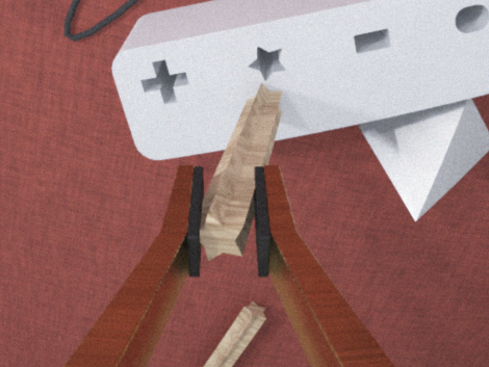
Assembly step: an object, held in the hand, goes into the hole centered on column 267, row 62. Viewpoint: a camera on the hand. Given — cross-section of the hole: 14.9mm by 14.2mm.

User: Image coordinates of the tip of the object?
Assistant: (266, 100)
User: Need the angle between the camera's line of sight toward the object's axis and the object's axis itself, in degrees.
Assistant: 22.0 degrees
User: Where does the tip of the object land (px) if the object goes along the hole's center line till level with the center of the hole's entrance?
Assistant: (266, 99)
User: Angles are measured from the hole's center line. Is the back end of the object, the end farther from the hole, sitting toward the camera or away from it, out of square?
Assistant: Toward the camera
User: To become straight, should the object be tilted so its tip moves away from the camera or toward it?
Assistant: It should be tilted so its tip moves toward the camera.
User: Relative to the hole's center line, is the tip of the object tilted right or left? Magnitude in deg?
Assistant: right, 7.8 degrees
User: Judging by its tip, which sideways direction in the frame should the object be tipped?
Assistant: Left
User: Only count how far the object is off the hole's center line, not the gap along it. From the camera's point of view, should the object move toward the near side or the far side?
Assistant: Toward the near side.
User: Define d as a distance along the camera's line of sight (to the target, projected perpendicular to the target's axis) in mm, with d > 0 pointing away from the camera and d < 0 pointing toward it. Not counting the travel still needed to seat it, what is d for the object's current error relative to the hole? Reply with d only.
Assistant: 15
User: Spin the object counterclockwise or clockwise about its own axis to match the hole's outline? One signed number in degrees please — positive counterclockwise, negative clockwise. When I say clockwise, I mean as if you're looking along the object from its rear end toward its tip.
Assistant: 12.7
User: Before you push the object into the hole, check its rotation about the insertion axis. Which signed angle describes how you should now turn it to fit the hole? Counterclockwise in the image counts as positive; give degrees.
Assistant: +12.7°
